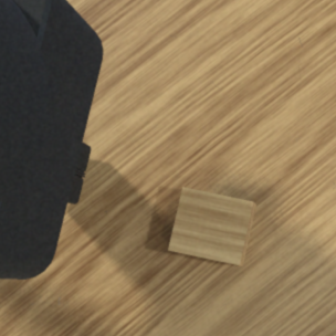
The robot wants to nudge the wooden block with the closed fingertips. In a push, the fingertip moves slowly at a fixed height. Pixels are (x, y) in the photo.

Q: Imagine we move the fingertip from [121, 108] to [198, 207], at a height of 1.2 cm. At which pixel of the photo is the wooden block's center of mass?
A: [213, 227]

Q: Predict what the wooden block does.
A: It slides along with almost no turn.
